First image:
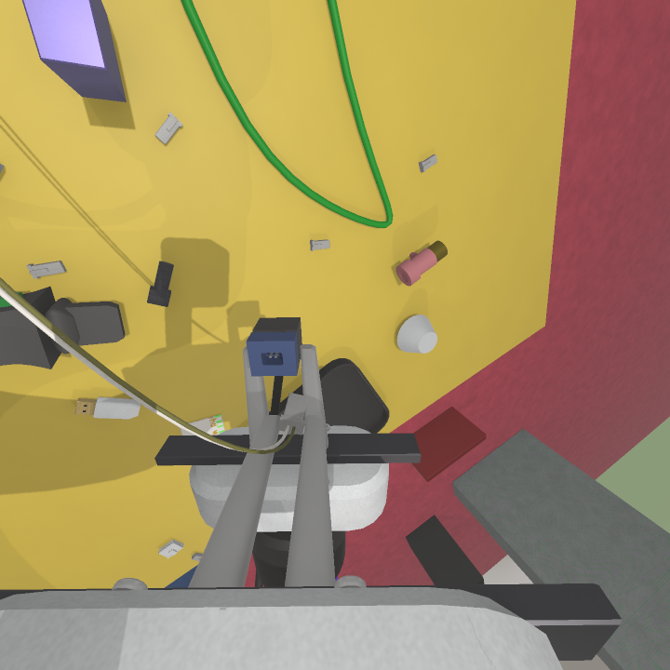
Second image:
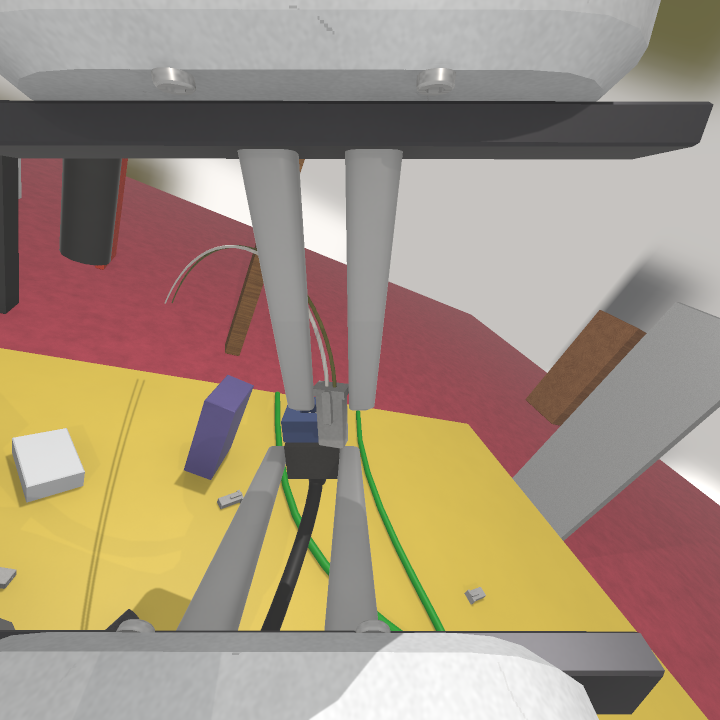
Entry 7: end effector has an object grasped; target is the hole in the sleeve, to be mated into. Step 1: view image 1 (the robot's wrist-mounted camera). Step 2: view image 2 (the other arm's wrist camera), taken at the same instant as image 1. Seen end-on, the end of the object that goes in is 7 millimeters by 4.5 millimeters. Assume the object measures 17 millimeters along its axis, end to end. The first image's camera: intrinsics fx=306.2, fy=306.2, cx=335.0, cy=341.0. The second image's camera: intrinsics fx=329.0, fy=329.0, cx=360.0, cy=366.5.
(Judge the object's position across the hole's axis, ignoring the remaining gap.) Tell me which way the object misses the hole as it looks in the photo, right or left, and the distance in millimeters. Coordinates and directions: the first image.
Right, 12.7 millimeters
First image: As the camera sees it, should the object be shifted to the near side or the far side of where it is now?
the near side
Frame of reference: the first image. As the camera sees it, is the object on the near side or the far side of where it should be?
the far side
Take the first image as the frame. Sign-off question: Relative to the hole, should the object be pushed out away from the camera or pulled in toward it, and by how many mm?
In toward the camera, 14.5 mm
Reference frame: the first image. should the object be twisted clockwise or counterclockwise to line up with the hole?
counterclockwise
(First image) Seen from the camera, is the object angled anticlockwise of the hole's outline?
No
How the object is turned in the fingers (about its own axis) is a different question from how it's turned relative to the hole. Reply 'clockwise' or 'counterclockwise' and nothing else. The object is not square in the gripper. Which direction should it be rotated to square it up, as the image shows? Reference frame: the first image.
counterclockwise
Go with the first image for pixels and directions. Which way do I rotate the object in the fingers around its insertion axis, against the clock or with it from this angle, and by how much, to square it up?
Against the clock, 15.5°
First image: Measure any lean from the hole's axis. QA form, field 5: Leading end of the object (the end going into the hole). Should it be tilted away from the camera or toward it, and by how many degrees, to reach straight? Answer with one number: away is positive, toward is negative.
-2.9°
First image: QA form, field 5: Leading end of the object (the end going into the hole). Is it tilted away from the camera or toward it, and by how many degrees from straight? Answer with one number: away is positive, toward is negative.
2.9°
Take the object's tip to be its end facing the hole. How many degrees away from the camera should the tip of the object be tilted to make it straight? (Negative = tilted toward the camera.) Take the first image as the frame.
-2.9°
